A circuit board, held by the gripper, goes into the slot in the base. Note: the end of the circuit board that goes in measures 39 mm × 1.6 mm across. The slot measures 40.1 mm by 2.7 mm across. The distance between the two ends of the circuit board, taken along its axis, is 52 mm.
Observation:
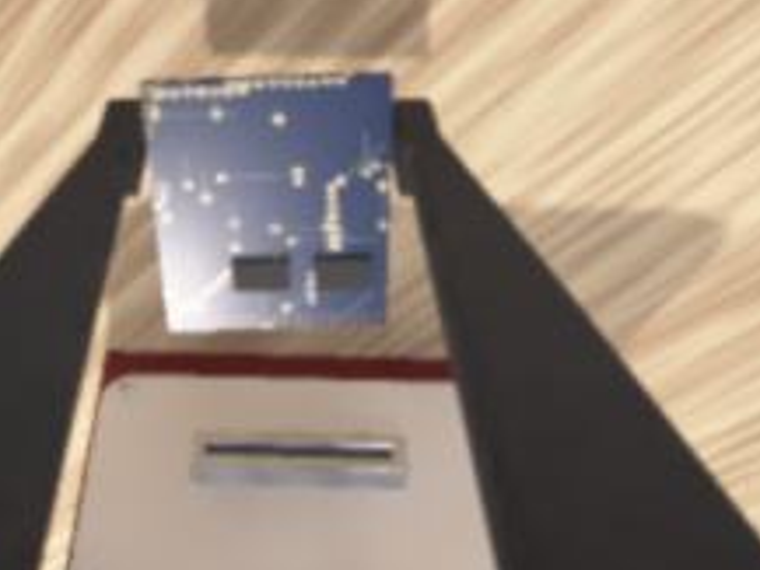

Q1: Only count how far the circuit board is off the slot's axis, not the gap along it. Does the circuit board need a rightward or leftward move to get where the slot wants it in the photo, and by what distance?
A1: Rightward, 4 mm

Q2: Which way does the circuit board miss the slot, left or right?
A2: left

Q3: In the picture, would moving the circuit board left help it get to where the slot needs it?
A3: No

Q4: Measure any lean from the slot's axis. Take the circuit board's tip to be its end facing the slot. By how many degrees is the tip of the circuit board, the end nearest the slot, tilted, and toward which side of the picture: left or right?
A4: 2.0° to the right

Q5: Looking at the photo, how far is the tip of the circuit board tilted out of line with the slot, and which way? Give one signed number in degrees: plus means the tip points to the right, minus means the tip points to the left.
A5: 2.0°

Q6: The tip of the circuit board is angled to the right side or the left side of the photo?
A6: It is angled to the right side.

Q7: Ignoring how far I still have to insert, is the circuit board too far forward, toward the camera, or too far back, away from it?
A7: It's too far forward.

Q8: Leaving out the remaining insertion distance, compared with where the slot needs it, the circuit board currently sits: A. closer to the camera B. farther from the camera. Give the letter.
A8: A

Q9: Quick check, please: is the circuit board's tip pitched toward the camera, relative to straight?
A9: Yes

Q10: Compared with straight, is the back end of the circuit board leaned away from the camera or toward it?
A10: Away from the camera

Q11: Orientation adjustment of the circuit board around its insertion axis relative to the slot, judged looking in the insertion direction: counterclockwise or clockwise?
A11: clockwise

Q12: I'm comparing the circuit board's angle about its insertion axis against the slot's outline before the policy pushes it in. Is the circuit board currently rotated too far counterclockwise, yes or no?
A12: Yes.

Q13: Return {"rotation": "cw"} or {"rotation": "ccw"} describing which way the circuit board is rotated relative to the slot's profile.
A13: {"rotation": "ccw"}
